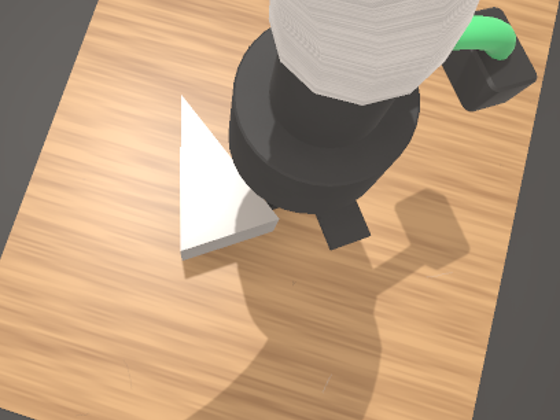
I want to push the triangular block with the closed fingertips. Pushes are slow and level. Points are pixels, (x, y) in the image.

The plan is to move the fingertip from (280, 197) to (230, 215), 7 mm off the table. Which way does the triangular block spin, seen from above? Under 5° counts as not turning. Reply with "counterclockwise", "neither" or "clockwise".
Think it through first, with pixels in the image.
In the image, it goes mostly left.
The center of mass is at (212, 194).
The push's line passes below the center of mass.
Pushing left, below the center of mass, turns it clockwise.
Answer: clockwise
